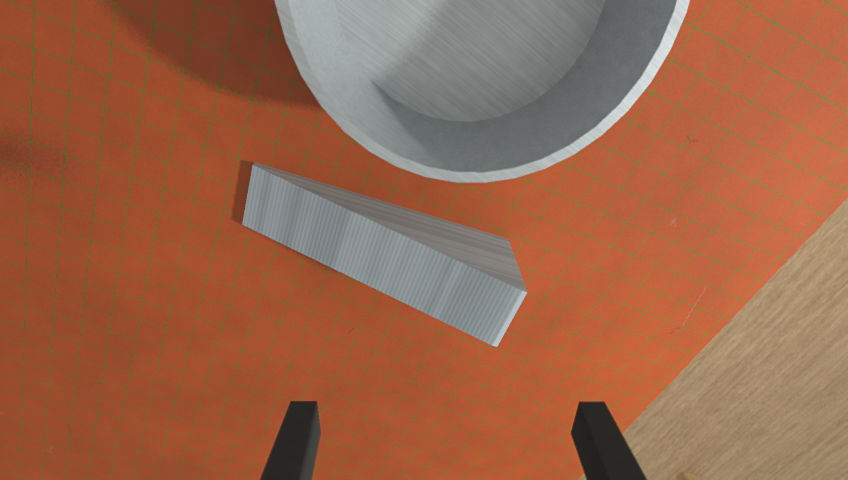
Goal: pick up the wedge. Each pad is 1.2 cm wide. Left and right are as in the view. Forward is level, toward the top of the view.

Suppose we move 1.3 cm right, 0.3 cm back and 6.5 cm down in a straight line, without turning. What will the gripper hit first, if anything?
Nothing
